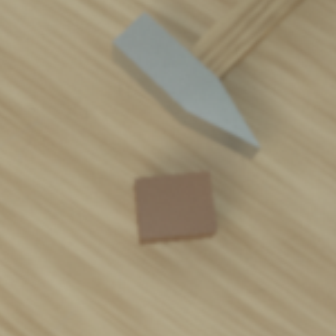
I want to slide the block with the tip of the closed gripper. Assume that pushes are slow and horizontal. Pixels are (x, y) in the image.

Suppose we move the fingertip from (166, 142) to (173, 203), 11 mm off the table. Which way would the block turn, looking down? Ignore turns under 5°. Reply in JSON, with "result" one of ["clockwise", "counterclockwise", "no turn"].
{"result": "no turn"}
